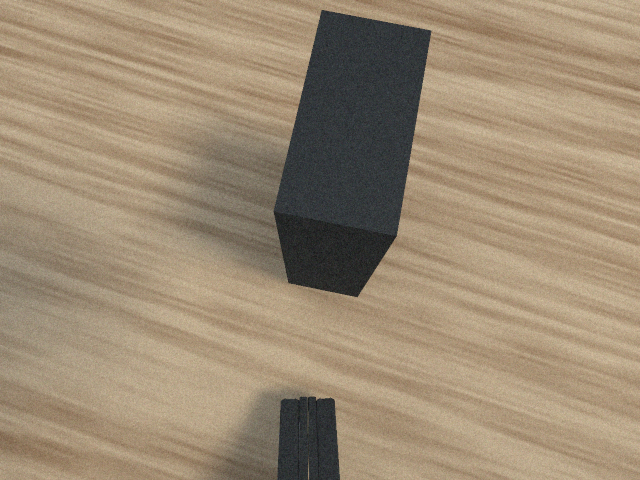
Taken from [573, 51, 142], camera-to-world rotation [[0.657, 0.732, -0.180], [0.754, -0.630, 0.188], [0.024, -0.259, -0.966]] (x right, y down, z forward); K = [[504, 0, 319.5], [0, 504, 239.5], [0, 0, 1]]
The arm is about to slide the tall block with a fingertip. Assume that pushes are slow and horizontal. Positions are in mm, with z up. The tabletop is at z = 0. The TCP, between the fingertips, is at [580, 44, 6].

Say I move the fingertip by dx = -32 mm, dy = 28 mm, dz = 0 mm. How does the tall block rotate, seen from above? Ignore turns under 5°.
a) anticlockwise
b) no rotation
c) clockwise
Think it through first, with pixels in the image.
The push goes from [307, 414] to [307, 251].
In the image, it goes mostly up.
The center of mass is at [343, 185]. Projected to the push's height, it's at [337, 219].
The push's line passes left of the center of mass.
Pushing up, left of the center of mass, turns it clockwise.
Answer: c
